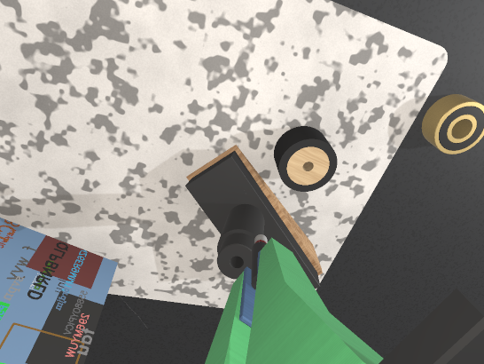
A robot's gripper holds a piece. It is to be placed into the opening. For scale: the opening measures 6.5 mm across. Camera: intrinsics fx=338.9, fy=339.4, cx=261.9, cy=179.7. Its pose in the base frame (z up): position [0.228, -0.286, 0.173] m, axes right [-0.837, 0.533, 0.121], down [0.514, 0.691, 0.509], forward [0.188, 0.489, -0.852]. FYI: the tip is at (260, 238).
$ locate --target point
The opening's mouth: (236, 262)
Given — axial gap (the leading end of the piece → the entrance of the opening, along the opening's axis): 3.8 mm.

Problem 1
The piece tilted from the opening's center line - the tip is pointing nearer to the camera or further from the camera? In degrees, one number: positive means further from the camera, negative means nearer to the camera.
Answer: 2
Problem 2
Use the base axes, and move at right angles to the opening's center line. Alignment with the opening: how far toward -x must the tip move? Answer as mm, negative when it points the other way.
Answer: -17.7
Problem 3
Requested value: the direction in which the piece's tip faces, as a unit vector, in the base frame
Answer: [0.05, 0.30, -0.95]
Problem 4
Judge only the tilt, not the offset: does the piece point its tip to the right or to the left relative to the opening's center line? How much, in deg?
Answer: 2° left
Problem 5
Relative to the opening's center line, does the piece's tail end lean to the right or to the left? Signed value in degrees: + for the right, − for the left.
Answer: 2
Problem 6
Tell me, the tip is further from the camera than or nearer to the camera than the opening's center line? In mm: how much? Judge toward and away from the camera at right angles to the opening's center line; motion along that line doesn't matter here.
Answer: 16.2 mm nearer
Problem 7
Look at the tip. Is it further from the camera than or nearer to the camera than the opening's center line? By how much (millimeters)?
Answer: 16.2 mm nearer
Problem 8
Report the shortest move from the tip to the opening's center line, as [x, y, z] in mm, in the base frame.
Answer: [17.7, 5.5, 1.7]
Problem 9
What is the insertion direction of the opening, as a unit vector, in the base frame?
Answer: [0.00, 0.30, -0.96]
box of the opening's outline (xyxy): [230, 256, 243, 268]
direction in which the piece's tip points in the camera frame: [0.00, -0.26, 0.97]
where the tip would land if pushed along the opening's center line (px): (261, 235)
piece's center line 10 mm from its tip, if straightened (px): (259, 249)
